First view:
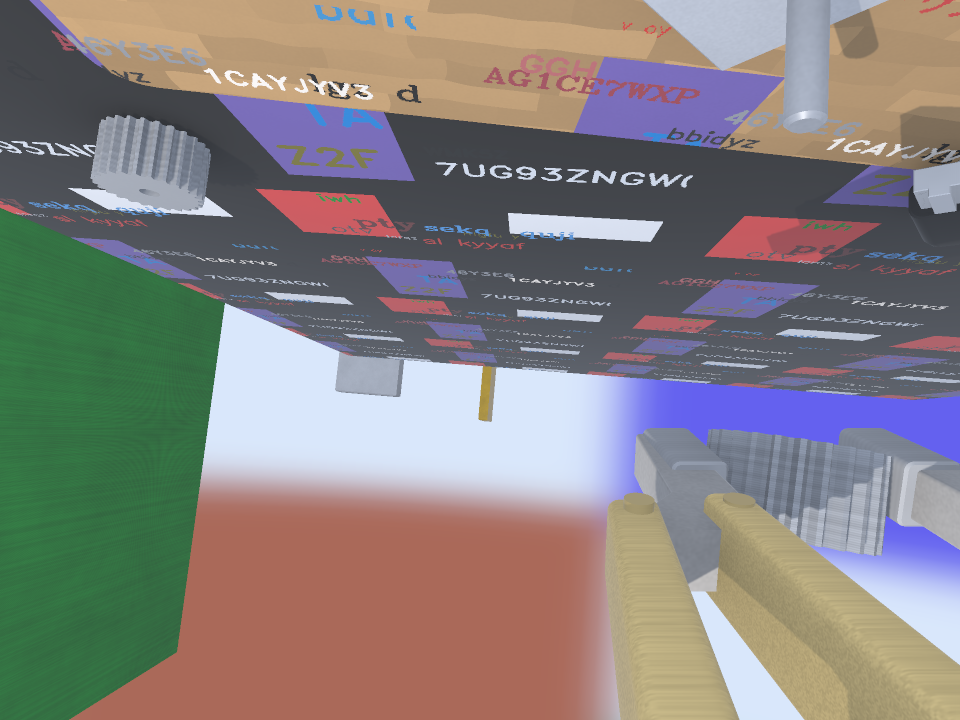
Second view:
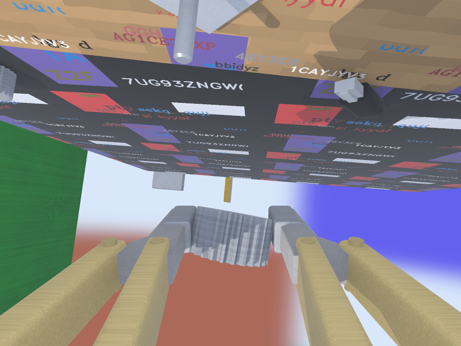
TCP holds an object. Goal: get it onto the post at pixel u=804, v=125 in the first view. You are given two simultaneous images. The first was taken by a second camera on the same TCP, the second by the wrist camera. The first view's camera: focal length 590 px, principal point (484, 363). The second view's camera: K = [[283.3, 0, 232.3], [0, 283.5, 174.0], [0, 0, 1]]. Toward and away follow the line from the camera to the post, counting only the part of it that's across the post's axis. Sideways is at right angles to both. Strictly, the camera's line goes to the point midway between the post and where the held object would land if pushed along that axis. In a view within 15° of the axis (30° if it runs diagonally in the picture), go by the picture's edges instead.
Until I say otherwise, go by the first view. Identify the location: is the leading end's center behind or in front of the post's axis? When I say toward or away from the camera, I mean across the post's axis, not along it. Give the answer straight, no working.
Behind
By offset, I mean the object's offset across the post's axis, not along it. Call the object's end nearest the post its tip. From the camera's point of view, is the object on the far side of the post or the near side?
The far side
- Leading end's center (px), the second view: (235, 213)
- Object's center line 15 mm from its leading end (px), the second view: (229, 248)
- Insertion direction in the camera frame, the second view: [0.09, -0.99, 0.11]
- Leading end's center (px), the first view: (794, 443)
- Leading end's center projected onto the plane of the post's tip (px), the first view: (800, 229)
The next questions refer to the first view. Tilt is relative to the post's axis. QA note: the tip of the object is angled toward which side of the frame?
Right
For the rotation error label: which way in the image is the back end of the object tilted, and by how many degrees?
Left, 5°
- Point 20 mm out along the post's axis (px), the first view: (800, 259)
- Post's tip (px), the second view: (182, 60)
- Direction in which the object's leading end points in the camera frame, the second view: [0.18, -0.98, 0.11]
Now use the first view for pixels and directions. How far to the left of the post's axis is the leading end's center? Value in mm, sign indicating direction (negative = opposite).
+0.2
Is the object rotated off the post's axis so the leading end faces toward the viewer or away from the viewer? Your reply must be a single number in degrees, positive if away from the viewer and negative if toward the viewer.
+3
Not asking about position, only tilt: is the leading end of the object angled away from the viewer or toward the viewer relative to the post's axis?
Away
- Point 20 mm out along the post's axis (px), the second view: (175, 124)
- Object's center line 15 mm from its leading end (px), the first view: (785, 517)
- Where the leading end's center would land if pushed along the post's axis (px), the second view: (244, 110)
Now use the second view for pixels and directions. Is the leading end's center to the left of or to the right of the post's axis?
Right
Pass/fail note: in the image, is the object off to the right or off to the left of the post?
Off to the right
